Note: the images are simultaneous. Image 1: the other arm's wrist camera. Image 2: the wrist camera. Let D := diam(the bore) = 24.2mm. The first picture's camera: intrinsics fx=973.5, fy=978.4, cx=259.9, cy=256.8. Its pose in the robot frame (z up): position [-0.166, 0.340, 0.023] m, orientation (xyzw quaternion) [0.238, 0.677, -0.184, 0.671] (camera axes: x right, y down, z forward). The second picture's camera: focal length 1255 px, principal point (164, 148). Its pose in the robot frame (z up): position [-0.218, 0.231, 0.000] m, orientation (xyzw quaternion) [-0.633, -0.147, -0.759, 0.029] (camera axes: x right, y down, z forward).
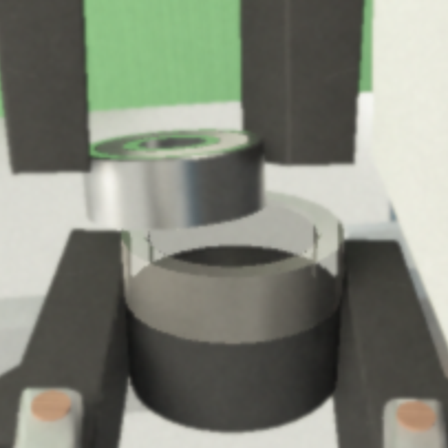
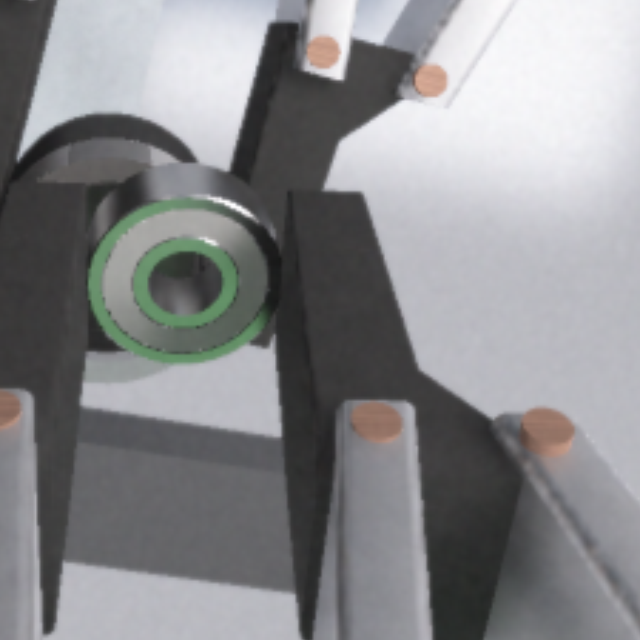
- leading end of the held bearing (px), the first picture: (177, 207)
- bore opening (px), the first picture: (233, 228)
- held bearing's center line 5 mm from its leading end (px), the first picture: (174, 170)
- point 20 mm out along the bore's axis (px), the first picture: (231, 91)
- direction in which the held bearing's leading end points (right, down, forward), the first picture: [0.05, 0.96, 0.27]
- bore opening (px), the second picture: (108, 273)
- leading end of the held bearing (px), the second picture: (180, 247)
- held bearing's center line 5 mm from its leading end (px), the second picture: (183, 268)
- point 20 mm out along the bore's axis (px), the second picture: (108, 336)
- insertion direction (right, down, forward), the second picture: [-0.04, -0.27, 0.96]
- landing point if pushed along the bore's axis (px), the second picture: (178, 230)
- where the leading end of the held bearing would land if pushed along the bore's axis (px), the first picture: (178, 252)
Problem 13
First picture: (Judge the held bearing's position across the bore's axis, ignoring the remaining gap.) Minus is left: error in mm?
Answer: -7.6 mm
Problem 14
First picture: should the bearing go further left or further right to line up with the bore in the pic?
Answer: further right
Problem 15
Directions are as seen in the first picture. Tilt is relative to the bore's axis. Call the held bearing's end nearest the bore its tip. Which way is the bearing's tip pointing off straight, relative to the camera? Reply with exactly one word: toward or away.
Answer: toward
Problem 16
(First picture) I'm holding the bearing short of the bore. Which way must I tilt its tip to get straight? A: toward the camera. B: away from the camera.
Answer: B
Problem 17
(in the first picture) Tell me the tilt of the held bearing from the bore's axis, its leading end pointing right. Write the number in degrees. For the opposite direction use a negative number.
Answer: 3
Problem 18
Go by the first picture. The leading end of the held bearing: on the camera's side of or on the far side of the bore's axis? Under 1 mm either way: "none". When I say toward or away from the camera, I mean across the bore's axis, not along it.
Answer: camera's side
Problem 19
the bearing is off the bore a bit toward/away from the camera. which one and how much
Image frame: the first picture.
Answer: toward, 7.8 mm
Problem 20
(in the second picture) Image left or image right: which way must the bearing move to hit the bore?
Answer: Image left
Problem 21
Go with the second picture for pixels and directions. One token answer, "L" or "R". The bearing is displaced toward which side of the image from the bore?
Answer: R
